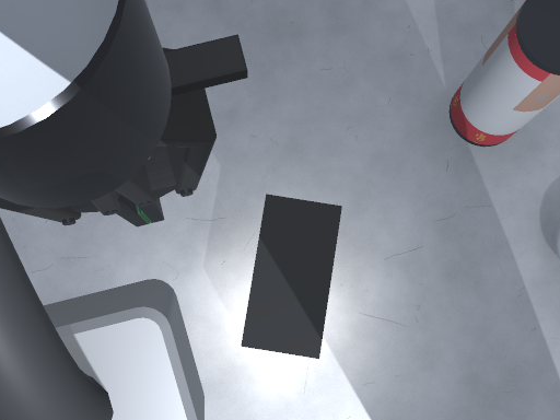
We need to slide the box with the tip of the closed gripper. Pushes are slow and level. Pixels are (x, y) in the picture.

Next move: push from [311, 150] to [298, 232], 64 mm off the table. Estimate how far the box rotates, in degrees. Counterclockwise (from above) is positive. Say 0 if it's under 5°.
0
